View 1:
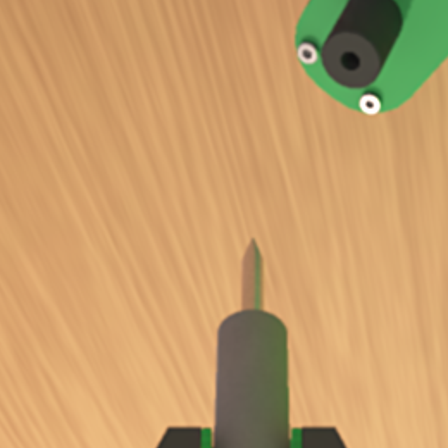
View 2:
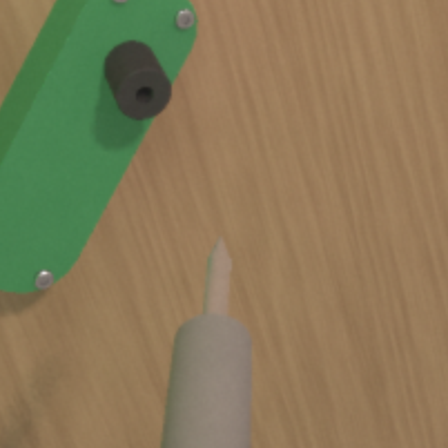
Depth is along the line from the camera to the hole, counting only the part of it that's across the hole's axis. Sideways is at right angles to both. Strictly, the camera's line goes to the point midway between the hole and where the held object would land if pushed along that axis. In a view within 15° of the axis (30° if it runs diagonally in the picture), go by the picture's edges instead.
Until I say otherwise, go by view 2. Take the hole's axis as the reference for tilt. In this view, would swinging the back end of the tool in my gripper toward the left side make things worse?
Yes

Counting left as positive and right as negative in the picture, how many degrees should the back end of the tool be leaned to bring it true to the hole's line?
-20°
